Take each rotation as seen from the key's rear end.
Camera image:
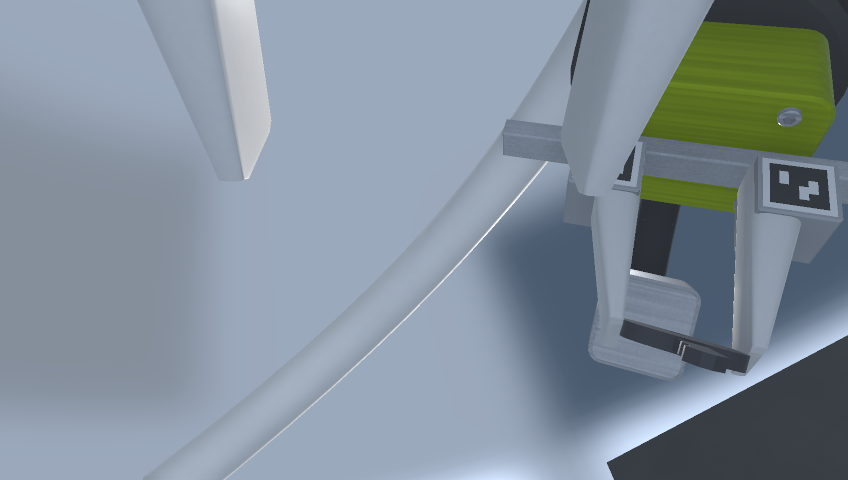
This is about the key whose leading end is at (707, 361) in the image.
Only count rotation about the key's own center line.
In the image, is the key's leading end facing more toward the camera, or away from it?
toward
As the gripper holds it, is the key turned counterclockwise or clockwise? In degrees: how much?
4 degrees counterclockwise
